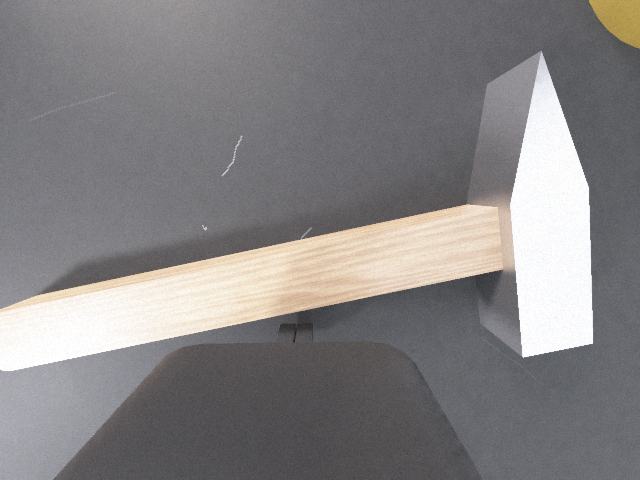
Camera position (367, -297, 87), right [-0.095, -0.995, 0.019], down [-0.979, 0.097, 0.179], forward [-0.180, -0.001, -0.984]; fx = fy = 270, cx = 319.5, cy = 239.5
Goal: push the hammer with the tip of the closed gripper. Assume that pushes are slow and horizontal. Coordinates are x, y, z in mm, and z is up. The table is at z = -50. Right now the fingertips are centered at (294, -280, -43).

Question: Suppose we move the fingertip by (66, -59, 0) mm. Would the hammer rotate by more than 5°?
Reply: Yes

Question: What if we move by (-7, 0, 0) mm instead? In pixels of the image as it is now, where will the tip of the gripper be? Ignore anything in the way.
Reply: (298, 346)

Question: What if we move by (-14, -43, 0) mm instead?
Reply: (380, 349)
